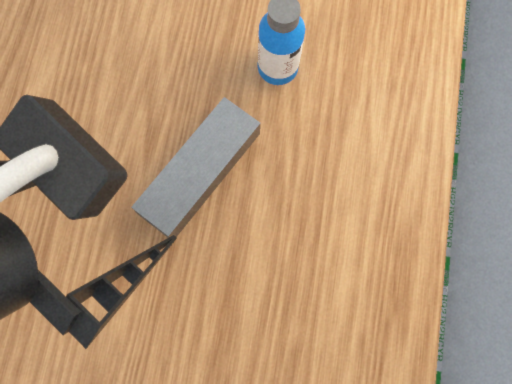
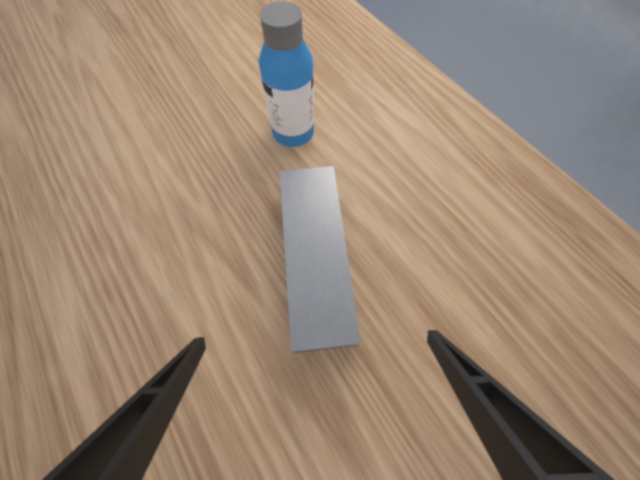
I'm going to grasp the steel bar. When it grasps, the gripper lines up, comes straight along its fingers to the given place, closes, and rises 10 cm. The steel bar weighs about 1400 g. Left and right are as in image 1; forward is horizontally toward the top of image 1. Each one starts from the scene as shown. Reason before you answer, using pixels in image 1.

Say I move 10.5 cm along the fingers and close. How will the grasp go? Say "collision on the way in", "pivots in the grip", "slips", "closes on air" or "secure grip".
Open fingertips: (164, 138) and (234, 199)
Their height above the table: 1.5 cm
Way in: clear.
The fingers overlap it by 2.2 cm from their tips.
Width at the pads: 4.4 cm
Once gripped, the pads press on it head-on.
Weight: about 1400 g
Center of mass: (198, 168)
The pads can hold that.
Answer: secure grip

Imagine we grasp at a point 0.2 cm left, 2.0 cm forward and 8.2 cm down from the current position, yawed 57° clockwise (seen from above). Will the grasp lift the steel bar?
Open fingertips: (138, 246) and (157, 154)
Their height above the table: 1.3 cm
Way in: clear.
The fingers overlap it by 1.8 cm from their tips.
They meet a corner or a slope.
That's too steep for friction to hold.
Answer: No

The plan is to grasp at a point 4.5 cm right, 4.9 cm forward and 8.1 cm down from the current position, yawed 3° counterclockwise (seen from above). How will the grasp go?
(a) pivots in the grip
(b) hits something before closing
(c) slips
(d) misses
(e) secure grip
Open fingertips: (163, 140) and (235, 198)
Their height above the table: 1.4 cm
Way in: clear.
The fingers overlap it by 2.2 cm from their tips.
Width at the pads: 4.3 cm
Once gripped, the pads press on it head-on.
Weight: about 1400 g
Center of mass: (198, 168)
The pads can hold that.
Answer: e

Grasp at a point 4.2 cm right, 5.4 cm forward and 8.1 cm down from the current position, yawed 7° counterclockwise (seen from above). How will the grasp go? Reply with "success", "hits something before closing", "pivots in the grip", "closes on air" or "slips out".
Open fingertips: (158, 138) and (234, 191)
Their height above the table: 1.4 cm
Way in: clear.
The fingers overlap it by 2.3 cm from their tips.
Width at the pads: 4.3 cm
Once gripped, the pads press on it head-on.
Weight: about 1400 g
Center of mass: (198, 168)
The pads can hold that.
Answer: success

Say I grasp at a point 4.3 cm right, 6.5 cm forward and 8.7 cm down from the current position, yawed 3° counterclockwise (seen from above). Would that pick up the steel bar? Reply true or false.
Open fingertips: (162, 127) and (233, 184)
Their height above the table: 0.8 cm
Way in: clear.
The fingers overlap it by 3.0 cm from their tips.
Width at the pads: 4.3 cm
Once gripped, the pads press on it head-on.
Weight: about 1400 g
Center of mass: (198, 168)
The pads can hold that.
Answer: true
